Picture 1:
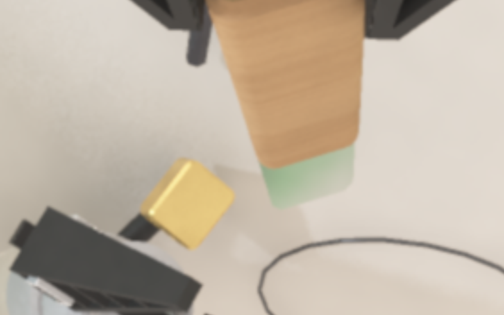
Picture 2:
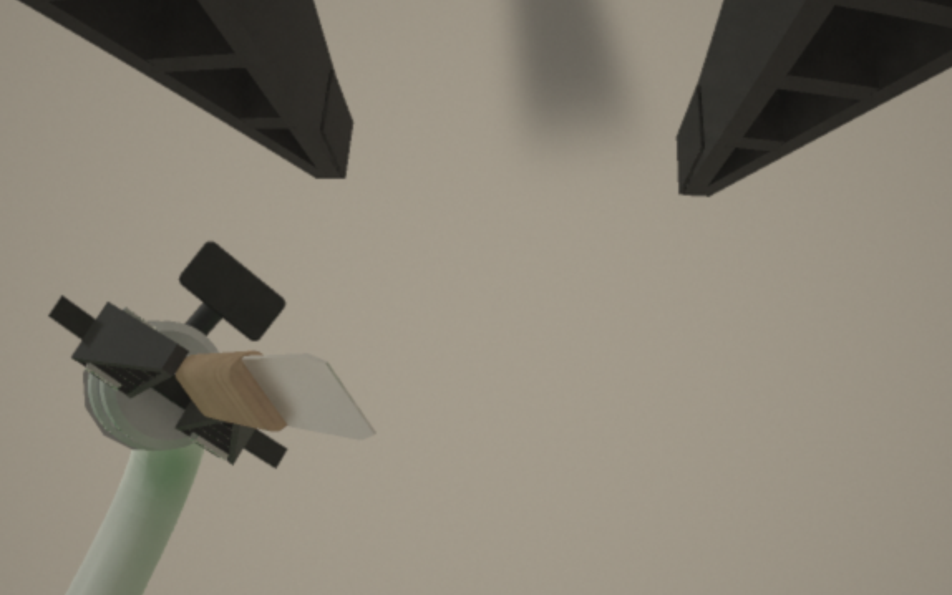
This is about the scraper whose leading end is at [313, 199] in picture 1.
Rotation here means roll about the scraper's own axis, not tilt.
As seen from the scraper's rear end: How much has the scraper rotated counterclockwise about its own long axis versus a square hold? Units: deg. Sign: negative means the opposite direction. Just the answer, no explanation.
20
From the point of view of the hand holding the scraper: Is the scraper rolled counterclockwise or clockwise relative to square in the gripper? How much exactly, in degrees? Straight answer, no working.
counterclockwise, 20°
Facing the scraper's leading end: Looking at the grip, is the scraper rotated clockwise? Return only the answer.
yes
